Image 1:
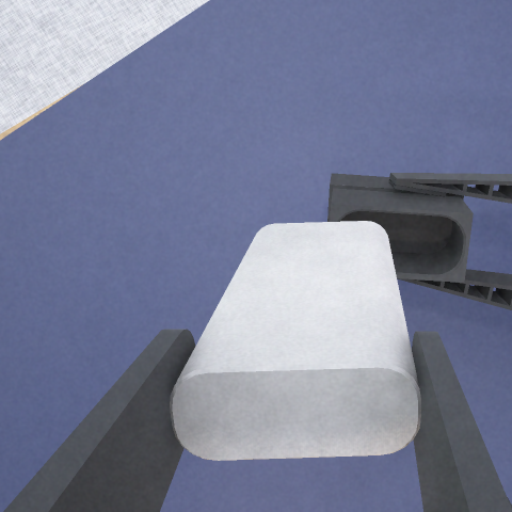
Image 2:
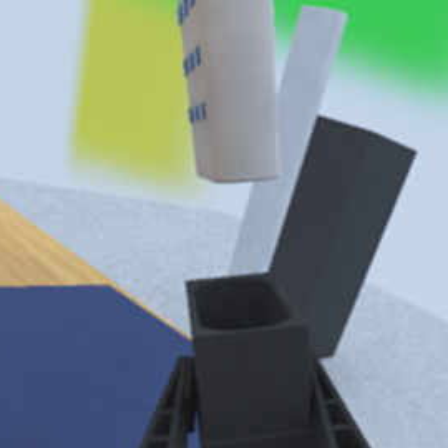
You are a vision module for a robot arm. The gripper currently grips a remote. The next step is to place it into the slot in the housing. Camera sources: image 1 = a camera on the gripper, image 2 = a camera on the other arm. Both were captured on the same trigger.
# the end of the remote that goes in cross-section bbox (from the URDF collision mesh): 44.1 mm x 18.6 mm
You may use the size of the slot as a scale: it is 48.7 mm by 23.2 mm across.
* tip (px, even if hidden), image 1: (321, 249)
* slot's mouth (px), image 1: (399, 244)
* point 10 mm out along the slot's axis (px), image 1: (401, 252)
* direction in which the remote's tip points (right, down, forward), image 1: [-0.01, -0.29, 0.96]
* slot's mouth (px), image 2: (237, 298)
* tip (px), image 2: (234, 176)
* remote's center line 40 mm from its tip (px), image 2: (222, 10)
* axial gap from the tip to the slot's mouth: 29 mm
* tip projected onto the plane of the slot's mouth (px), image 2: (242, 273)
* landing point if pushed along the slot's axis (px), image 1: (325, 226)
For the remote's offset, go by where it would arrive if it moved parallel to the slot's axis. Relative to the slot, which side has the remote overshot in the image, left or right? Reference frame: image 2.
Right
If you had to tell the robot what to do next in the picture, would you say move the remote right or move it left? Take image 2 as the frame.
I'd say move it left.
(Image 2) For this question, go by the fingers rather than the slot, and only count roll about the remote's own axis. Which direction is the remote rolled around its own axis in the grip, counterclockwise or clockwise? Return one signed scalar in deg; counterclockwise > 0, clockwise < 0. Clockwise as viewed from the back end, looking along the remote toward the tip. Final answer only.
3
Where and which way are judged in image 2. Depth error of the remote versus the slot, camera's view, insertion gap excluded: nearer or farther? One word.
farther
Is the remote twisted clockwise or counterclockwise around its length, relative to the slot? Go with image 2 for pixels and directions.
counterclockwise
